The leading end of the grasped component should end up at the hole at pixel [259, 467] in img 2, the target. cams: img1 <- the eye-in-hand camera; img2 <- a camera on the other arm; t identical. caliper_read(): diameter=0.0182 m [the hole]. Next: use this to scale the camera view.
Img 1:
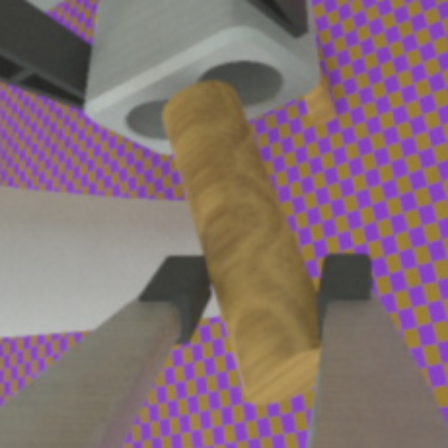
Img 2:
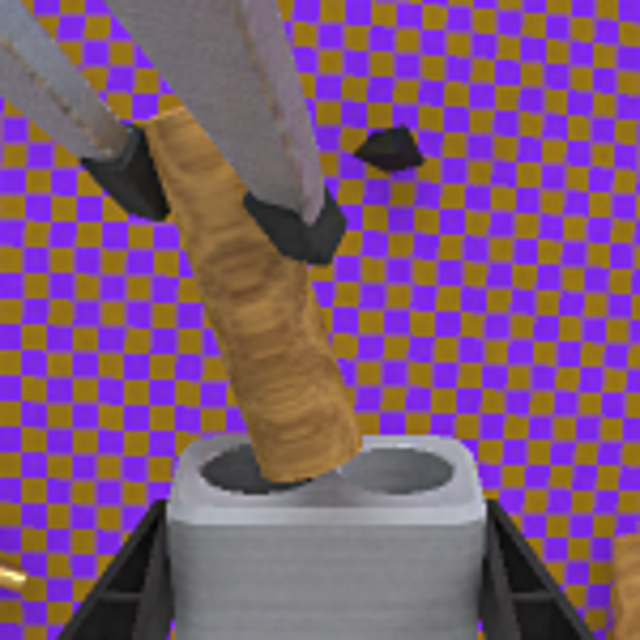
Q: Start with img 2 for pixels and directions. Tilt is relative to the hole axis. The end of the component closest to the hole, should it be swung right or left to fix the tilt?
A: It should be swung left.

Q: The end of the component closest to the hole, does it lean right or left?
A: It leans right.

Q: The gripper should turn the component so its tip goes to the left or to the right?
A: So the tip goes to the left.

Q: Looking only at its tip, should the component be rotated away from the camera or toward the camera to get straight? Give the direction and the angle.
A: Away from the camera, 5°

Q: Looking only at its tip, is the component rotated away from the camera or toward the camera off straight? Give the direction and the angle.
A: Toward the camera, 5°

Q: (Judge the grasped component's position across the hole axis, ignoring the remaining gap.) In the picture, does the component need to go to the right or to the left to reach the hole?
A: It needs to go to the left.

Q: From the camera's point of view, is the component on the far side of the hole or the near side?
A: The near side
